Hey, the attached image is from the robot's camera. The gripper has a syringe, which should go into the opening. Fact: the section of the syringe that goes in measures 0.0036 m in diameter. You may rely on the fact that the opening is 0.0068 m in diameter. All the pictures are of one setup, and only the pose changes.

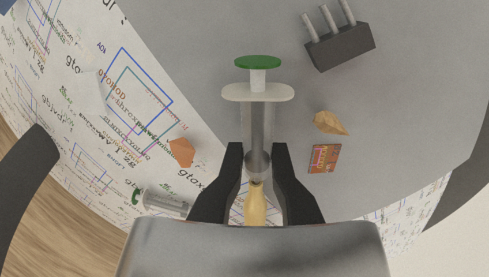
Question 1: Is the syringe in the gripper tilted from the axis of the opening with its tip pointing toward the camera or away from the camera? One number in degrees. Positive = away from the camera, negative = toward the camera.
0
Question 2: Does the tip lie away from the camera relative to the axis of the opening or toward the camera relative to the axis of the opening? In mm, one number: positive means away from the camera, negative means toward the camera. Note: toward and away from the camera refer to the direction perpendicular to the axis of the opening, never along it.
-1
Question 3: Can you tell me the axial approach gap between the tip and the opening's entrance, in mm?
0 mm

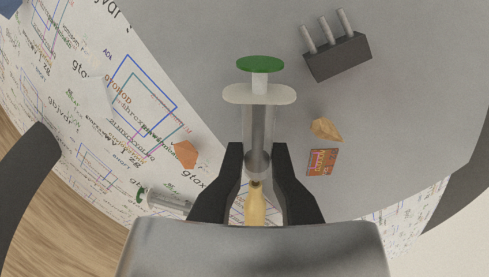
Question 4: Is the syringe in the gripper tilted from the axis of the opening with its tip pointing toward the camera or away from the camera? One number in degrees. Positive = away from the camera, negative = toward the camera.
2
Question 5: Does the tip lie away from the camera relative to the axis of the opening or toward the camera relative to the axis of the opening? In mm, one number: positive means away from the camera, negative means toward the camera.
-3
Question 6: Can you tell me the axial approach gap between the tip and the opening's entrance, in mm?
7 mm

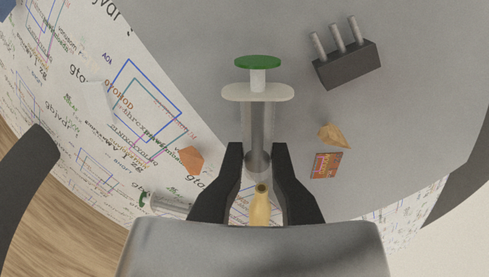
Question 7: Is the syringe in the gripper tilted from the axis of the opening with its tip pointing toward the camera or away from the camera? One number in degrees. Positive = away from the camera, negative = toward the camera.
-2
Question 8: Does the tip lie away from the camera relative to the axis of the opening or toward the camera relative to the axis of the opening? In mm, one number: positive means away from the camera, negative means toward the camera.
-2
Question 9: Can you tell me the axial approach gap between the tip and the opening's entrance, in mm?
10 mm

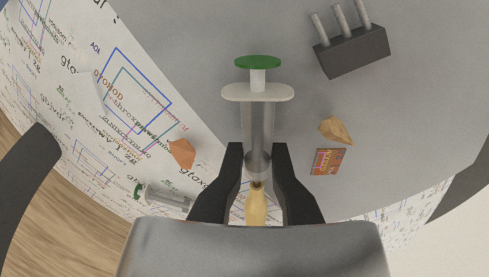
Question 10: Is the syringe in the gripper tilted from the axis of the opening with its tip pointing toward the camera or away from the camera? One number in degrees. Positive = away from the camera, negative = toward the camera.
-5
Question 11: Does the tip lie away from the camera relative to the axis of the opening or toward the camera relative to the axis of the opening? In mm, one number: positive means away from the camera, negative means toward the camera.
2
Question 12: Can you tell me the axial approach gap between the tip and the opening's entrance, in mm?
0 mm

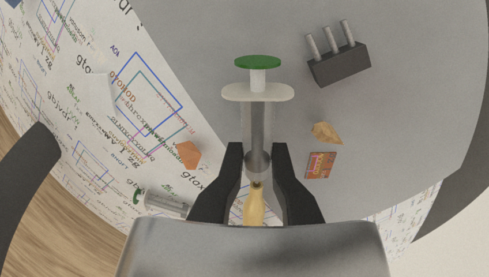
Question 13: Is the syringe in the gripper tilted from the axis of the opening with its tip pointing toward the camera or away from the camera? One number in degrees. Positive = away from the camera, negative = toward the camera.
2
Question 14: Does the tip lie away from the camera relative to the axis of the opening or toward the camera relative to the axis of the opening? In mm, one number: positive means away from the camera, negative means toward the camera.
-6
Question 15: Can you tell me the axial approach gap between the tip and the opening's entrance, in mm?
10 mm

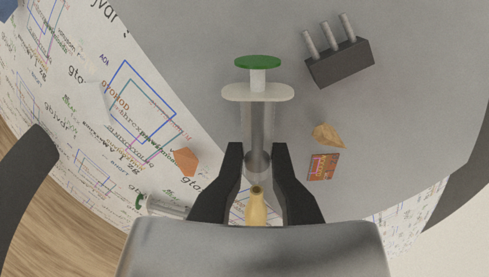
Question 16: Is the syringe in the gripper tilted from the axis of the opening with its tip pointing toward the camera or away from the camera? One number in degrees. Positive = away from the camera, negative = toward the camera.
0
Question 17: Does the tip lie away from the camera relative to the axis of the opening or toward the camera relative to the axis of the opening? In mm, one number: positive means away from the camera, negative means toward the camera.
0
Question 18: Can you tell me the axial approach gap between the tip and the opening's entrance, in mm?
9 mm

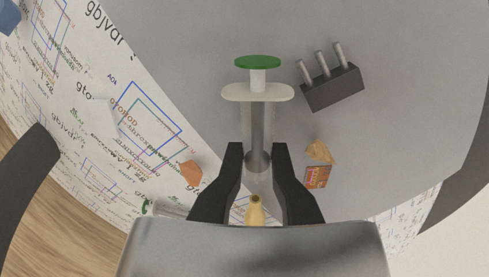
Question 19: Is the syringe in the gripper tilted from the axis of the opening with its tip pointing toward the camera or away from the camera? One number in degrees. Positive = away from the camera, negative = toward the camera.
0
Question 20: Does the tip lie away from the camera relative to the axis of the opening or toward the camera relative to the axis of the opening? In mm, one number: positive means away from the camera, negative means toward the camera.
-3
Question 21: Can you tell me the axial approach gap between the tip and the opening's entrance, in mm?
27 mm

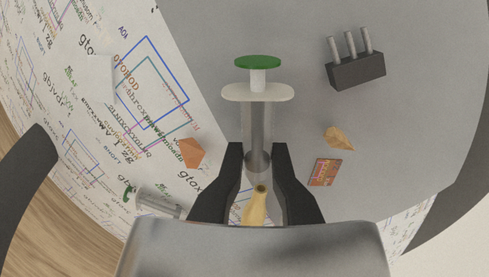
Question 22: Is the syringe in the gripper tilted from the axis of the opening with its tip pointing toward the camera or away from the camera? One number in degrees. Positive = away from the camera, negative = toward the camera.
6
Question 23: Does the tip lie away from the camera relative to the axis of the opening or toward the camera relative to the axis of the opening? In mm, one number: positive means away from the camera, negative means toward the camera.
0
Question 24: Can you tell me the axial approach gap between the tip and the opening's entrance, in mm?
5 mm
